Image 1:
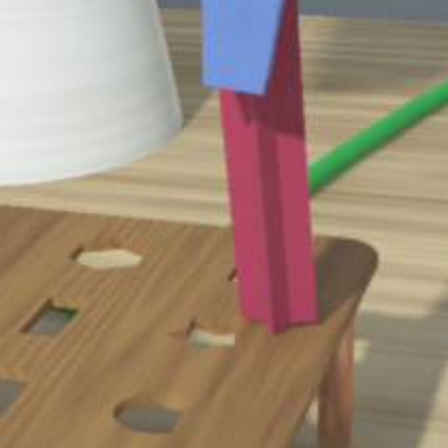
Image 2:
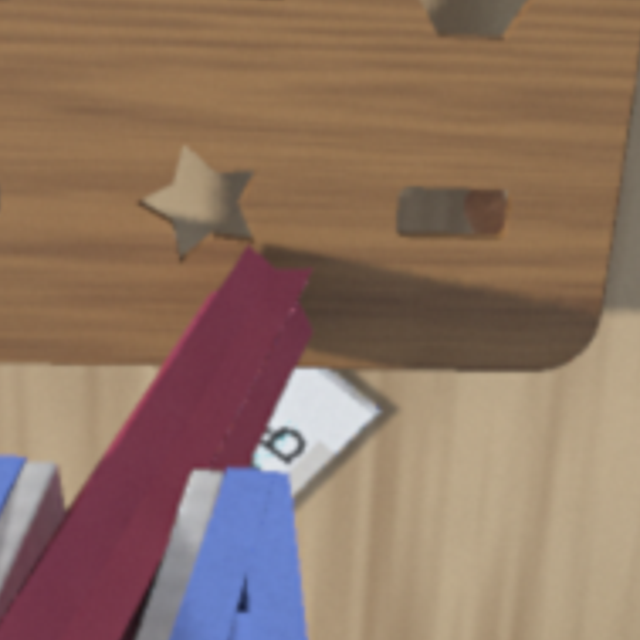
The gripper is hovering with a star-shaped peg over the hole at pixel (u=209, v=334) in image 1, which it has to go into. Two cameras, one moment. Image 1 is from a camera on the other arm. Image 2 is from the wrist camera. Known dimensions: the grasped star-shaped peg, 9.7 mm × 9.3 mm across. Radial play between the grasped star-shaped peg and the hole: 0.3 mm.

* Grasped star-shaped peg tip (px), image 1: (280, 312)
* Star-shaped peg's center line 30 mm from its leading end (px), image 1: (264, 111)
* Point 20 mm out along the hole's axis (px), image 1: (208, 184)
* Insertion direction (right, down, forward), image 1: [0.02, 0.92, 0.40]
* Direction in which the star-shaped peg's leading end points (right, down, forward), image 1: [0.12, 0.78, 0.61]
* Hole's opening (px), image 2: (203, 205)
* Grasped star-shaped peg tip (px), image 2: (267, 296)
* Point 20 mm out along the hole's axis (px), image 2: (208, 298)
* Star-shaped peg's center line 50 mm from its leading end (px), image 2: (91, 603)
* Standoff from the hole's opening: 1.4 mm
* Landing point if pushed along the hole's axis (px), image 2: (266, 289)
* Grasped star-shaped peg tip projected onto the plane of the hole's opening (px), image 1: (280, 322)
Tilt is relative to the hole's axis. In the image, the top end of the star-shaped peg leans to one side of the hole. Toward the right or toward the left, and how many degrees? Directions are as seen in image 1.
Toward the left, 5°
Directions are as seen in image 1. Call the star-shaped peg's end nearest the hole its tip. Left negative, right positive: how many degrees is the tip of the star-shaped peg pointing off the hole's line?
5°
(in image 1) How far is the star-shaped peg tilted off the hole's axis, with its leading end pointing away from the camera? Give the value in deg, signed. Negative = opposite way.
15
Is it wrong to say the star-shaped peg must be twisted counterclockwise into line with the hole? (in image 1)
Yes
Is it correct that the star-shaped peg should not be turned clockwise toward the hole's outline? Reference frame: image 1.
No
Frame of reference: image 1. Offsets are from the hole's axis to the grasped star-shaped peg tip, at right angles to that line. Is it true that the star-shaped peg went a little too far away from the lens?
Yes
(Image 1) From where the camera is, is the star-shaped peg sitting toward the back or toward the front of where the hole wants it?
back
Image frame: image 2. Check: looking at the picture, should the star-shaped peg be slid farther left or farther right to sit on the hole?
Farther left
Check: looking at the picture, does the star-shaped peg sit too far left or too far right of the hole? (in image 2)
Too far right
